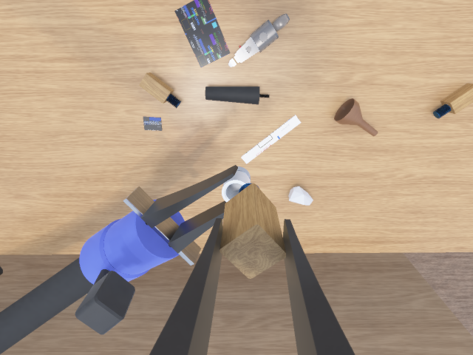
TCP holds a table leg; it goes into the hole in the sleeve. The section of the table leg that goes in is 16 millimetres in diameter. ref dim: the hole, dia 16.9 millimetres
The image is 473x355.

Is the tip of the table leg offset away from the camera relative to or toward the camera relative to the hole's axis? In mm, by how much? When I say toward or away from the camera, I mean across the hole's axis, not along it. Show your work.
Tip at [249, 192], hole at [235, 193]
Gap along the axis ≈ 24.2 mm
Pushed straight in, it lands at [250, 179]
Its miss has a component of 15.0 px toward the camera
Scale that way ≈ 1.12 px/mm
Offset = 15.0 / 1.12 = 13.4 mm
Final answer: Toward, 13.4 mm
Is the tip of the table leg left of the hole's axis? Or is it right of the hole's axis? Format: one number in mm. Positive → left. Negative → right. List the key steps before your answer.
Tip at [249, 192], hole at [235, 193]
Gap along the axis ≈ 24.2 mm
Pushed straight in, it lands at [250, 179]
Its miss has a component of 13.0 px right
Scale that way ≈ 1.23 px/mm
Offset = 13.0 / 1.23 = 10.6 mm
Final answer: -10.6
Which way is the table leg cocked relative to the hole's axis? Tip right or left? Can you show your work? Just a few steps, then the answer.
Tip at [249, 192]
50 mm back along its center line: [252, 233]
If it were straight, that would be at [248, 233]
The difference has a component of 3.8 px right
At about 1.88 px/mm, that's 3.8 / 1.88 = 2.0 mm
Its tail end leans asin(2.0 / 50) = 2° that way, so its tip points left
Final answer: Left
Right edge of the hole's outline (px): [245, 194]
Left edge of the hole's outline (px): [225, 192]
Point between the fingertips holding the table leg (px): [252, 231]
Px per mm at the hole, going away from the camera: 1.1
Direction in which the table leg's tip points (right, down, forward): [0.01, -0.40, 0.92]
